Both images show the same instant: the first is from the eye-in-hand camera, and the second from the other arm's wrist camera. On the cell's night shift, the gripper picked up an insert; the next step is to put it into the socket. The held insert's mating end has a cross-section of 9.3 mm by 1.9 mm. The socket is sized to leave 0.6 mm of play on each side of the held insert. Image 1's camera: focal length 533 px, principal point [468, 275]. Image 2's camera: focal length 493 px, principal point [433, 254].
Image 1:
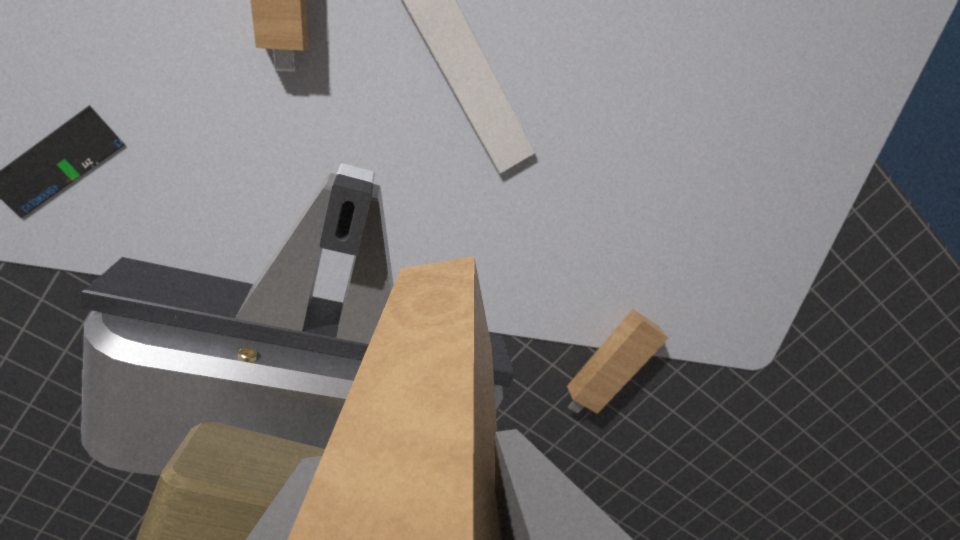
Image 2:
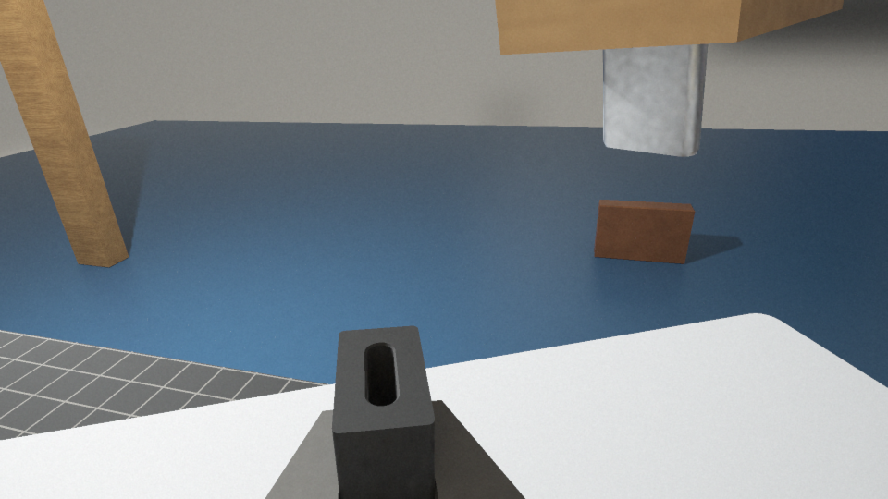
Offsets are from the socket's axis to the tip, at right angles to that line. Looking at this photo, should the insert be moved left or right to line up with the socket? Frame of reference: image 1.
It should be moved left.
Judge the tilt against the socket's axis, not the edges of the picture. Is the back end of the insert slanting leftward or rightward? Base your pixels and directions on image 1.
It slants leftward.
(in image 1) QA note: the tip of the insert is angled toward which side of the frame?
Right
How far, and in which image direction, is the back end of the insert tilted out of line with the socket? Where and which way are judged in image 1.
9° to the left
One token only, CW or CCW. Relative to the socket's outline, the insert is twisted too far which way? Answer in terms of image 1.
CCW
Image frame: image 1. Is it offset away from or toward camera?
Away
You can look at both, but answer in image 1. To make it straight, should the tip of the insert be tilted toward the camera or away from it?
The tip should be tilted 2° toward the camera.
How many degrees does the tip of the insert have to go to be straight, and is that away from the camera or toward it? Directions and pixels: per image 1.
2°, toward the camera
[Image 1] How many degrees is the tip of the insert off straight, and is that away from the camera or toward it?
2°, away from the camera
